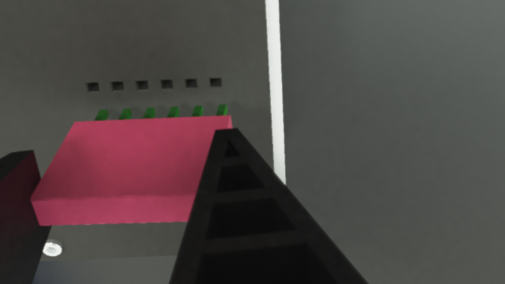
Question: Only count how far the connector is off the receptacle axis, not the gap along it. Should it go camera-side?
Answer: Yes.

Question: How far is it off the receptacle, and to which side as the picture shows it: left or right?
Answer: 2.7 mm to the right

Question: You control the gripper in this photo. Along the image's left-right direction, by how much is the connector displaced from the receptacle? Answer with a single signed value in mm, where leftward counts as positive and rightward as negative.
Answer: -2.7 mm

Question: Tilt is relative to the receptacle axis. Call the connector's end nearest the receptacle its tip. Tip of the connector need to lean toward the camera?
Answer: Yes

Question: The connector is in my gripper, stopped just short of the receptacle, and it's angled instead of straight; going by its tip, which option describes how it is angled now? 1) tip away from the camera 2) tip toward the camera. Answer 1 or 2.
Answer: 1

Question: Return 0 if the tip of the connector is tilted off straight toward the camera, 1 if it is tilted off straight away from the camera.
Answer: 1

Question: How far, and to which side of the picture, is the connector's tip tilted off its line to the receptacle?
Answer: 7° to the right

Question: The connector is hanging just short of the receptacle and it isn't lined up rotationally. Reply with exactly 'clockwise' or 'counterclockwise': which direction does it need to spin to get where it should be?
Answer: clockwise

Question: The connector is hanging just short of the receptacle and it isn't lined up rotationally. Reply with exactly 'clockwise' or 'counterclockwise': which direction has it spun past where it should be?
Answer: counterclockwise

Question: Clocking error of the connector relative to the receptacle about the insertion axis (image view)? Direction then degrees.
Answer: CCW 4 deg
